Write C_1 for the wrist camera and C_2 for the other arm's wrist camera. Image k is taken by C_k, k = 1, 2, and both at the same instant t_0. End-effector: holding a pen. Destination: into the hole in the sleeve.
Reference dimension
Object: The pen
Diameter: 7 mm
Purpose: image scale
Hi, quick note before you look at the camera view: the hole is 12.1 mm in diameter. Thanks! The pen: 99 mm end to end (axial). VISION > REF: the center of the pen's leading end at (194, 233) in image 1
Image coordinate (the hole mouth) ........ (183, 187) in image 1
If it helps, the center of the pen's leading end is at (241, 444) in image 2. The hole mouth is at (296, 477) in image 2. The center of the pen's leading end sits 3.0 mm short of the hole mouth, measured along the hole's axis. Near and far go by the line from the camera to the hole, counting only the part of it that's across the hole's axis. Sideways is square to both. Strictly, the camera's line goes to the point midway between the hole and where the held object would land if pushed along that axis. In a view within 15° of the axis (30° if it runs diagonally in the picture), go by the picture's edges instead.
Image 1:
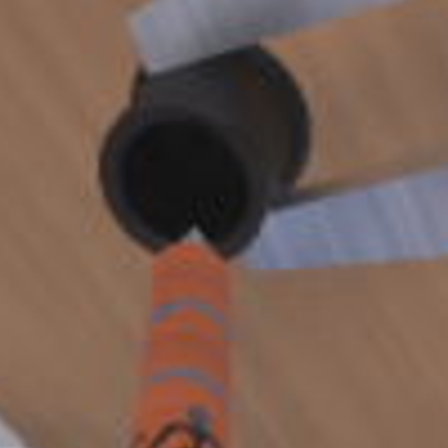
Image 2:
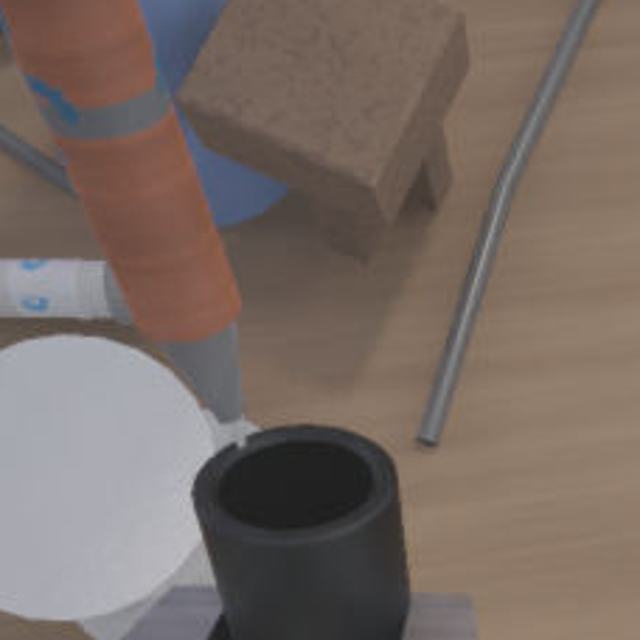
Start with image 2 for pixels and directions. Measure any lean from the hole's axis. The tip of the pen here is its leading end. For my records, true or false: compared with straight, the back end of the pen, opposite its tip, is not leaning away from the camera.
True

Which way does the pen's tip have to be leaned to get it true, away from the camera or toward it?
Toward

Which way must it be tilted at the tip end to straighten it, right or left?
left

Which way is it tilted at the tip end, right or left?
right

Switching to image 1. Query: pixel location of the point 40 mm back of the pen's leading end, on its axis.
(183, 409)

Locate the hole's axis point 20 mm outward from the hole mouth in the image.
(141, 255)

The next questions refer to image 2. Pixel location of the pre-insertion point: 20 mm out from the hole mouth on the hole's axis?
(248, 237)

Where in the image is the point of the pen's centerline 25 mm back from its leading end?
(115, 126)

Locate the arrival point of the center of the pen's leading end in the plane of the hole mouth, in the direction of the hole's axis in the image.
(249, 475)

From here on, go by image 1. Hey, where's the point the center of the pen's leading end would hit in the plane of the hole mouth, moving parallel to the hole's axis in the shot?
(200, 223)
